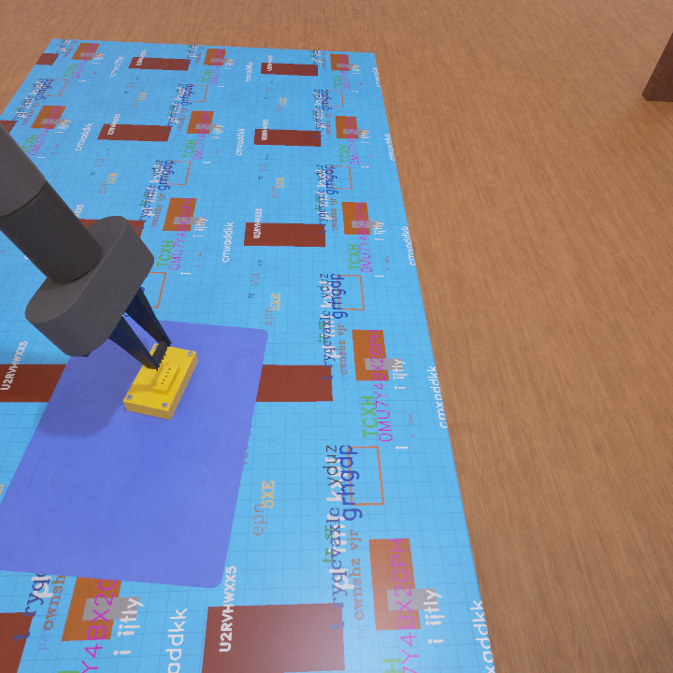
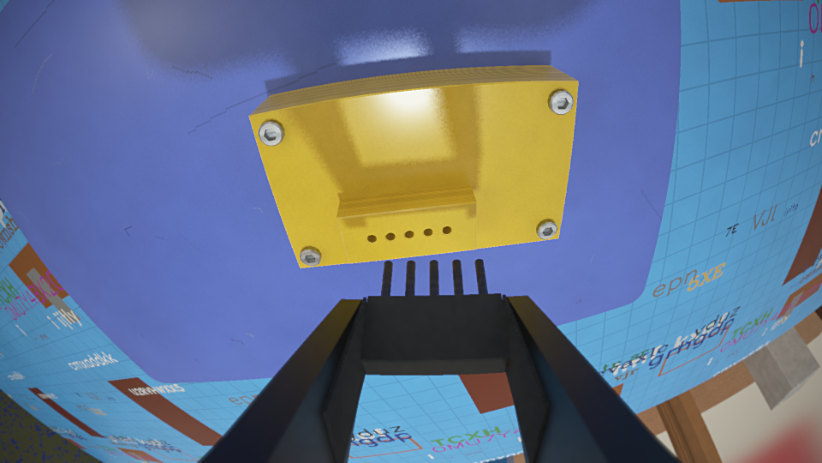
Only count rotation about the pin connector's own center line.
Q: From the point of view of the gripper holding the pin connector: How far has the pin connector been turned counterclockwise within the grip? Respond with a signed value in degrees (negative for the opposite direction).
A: 0.0
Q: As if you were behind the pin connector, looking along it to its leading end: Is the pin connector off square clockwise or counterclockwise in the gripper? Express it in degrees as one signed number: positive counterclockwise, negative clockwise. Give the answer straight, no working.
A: 0.0
